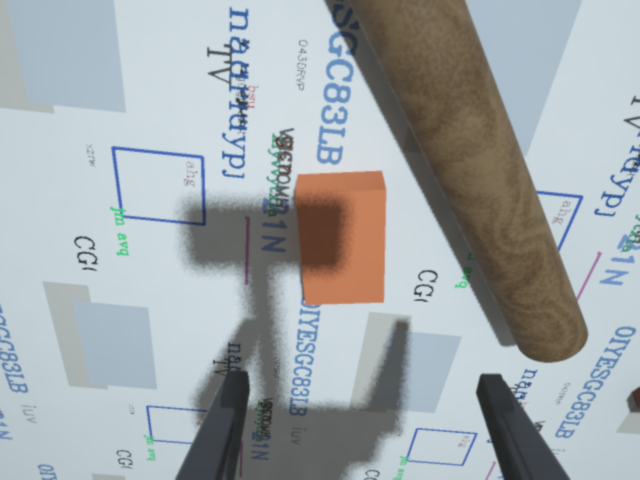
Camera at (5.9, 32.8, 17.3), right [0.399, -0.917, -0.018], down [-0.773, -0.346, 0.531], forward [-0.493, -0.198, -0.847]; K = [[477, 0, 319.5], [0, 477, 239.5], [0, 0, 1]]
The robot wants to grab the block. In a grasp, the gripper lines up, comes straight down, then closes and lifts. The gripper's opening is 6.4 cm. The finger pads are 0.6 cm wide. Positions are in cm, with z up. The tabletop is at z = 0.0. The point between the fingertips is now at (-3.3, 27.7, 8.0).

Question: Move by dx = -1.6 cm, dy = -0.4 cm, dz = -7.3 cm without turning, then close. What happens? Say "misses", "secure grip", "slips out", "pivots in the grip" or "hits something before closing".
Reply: secure grip

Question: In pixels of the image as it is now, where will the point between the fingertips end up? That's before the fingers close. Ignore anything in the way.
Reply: (345, 275)

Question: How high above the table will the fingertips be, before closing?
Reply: 0.7 cm
